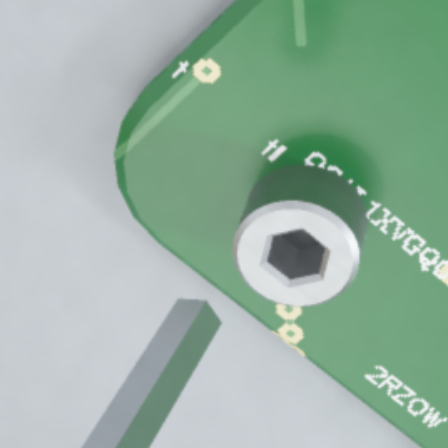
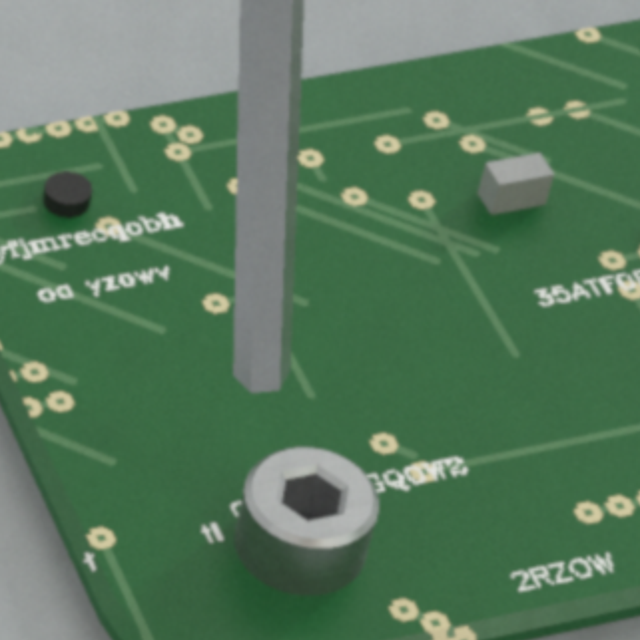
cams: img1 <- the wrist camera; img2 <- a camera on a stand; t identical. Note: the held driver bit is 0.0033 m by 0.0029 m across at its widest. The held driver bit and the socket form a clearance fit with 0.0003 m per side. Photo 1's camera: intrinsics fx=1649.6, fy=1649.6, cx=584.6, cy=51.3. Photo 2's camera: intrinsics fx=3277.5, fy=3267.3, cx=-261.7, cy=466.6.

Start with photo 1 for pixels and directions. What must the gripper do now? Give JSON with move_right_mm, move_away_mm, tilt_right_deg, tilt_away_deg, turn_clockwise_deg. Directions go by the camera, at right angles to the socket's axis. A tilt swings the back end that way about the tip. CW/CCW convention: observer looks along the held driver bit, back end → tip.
{"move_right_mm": 4.7, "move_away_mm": 2.4, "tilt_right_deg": 7, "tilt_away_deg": 3, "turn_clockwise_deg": -14}
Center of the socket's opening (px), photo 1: [295, 258]
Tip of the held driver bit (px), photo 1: [195, 319]
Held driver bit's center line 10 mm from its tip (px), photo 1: [135, 416]
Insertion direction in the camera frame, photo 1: [0.00, -0.45, 0.89]
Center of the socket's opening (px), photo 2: [312, 492]
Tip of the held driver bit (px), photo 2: [261, 375]
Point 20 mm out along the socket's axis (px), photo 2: [367, 263]
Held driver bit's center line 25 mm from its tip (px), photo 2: [270, 67]
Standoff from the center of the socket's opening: 12.0 mm
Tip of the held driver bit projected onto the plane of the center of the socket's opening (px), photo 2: [233, 508]
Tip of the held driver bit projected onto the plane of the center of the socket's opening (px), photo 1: [233, 208]
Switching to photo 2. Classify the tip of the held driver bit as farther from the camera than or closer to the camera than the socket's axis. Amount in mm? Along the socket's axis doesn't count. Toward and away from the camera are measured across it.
Closer, 2.7 mm
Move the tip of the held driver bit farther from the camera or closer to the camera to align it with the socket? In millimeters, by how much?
Farther, 2.7 mm
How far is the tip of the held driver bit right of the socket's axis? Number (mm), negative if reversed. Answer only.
-4.5
